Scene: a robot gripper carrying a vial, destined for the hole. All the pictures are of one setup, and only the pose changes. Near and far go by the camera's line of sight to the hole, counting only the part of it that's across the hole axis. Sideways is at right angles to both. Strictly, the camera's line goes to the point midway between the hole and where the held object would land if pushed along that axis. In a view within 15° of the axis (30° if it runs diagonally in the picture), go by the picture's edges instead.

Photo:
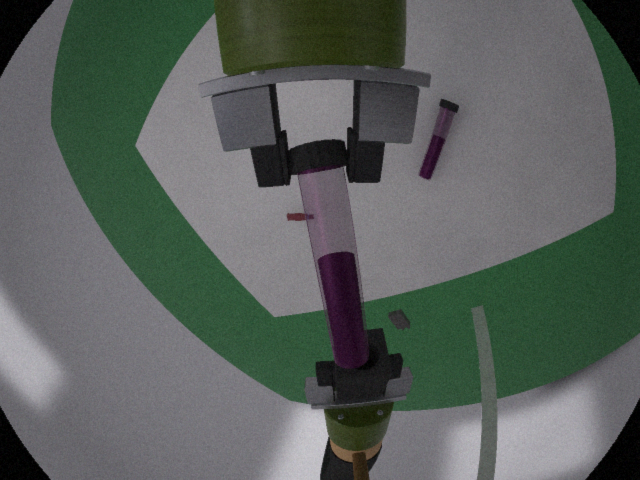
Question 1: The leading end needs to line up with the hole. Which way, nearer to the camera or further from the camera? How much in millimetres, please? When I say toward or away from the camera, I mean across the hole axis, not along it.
10.7 mm further
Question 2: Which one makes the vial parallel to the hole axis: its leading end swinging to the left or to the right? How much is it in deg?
9° left
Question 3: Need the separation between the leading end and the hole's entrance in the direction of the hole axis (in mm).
15.3

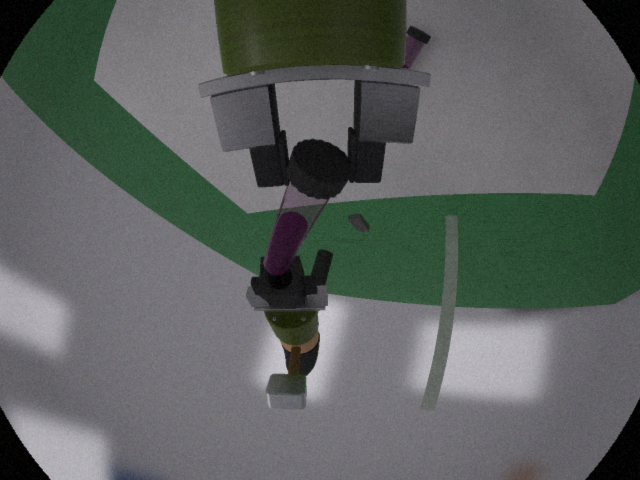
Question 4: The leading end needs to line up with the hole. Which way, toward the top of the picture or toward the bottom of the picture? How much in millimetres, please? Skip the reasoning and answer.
6.0 mm down
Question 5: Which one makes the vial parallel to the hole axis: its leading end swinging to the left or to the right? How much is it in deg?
21° right
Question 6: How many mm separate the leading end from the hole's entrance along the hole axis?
Hard to tell at this size: probably 10 to 32 mm. A closer look would settle it.

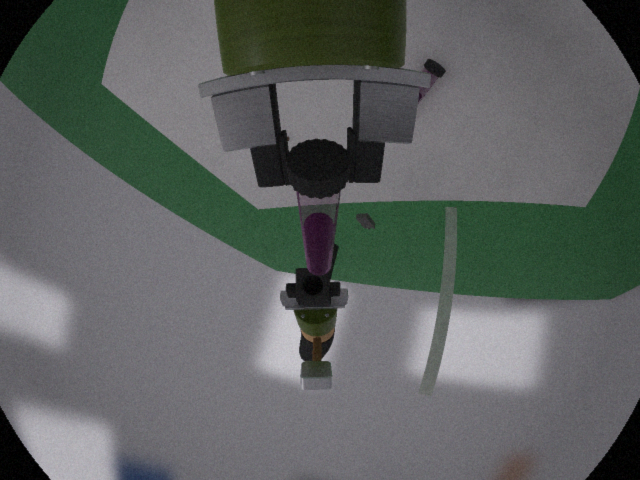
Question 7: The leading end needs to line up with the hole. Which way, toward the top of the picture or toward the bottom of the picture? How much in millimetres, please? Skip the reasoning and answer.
6.3 mm down
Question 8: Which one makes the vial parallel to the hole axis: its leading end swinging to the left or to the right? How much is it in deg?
1° right
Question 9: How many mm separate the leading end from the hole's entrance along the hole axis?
Hard to tell from nearly end-on: probably 55 to 82 mm. A look from the side would help.

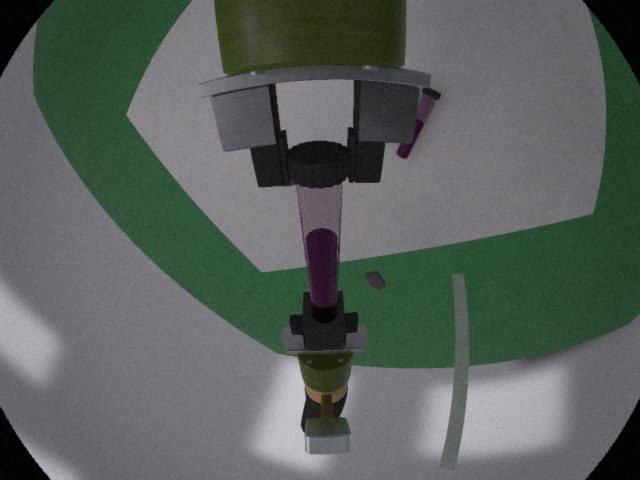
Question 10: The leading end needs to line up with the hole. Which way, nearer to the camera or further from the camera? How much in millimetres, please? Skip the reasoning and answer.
0.0 mm
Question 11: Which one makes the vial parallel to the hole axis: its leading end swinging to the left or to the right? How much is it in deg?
0°
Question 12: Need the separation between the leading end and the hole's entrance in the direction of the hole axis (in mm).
26.6

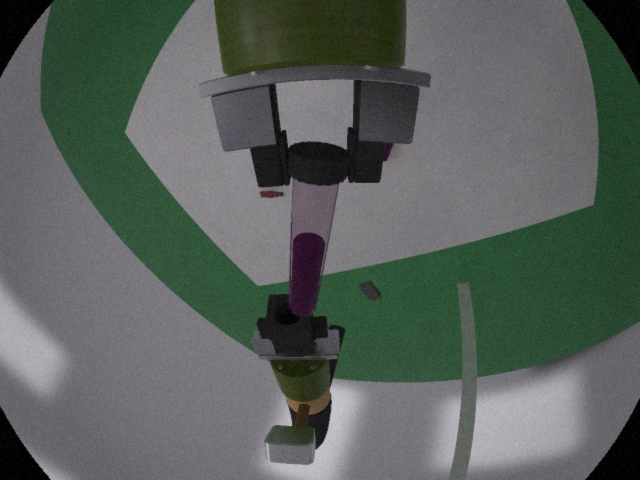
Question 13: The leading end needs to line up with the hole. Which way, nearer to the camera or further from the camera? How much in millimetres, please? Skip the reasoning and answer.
11.0 mm further
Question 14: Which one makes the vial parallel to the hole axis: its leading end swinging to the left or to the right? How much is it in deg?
10° right
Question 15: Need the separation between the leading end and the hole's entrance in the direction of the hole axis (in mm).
20.7

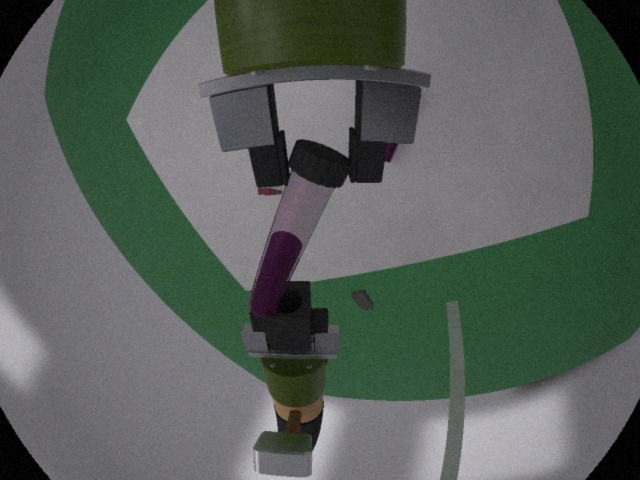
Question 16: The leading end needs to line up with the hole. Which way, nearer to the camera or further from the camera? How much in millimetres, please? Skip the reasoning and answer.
3.9 mm further
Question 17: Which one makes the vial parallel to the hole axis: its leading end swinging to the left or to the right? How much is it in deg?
21° right
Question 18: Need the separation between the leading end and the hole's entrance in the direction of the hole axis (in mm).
3.8

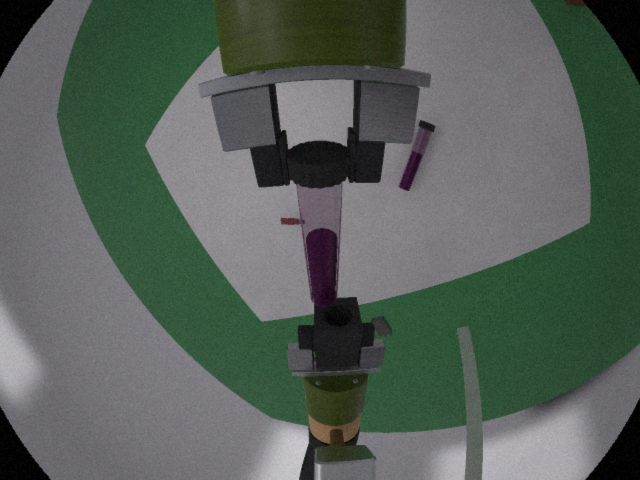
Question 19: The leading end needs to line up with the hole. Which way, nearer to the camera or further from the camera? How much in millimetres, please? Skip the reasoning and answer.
7.4 mm nearer
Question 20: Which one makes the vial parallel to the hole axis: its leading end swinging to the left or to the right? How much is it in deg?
0°
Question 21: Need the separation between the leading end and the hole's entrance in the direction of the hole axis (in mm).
13.1

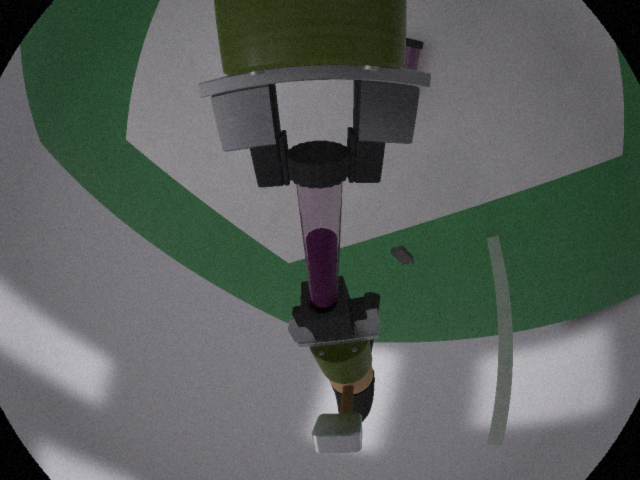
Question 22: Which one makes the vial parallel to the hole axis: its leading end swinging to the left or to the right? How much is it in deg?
13° right
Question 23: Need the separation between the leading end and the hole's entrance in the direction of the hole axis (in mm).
5.9
